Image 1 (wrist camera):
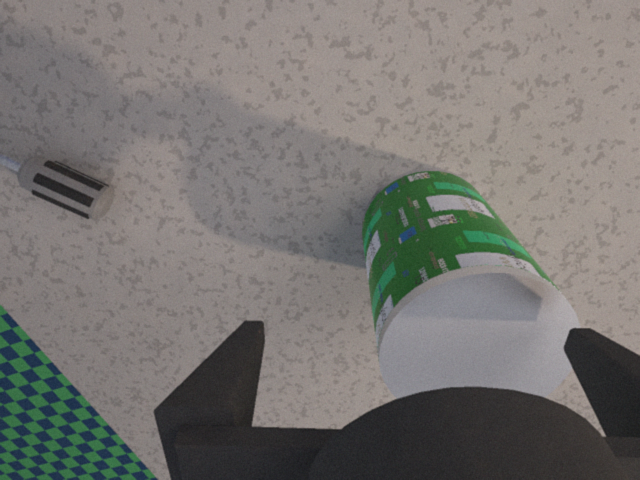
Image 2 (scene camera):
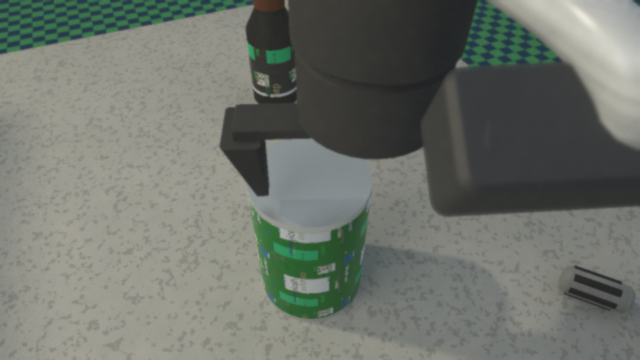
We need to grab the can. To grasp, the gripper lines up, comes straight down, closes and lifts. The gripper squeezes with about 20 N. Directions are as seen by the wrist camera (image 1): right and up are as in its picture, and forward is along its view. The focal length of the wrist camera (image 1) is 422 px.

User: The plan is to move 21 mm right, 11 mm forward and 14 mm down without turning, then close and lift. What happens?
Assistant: The fingers miss it, and close on air.
